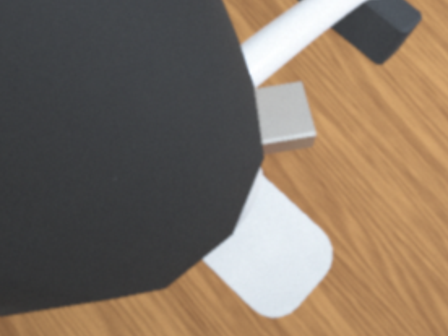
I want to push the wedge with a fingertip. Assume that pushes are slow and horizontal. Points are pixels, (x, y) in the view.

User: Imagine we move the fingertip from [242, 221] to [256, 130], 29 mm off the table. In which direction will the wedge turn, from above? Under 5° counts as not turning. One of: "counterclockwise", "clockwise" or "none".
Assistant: clockwise
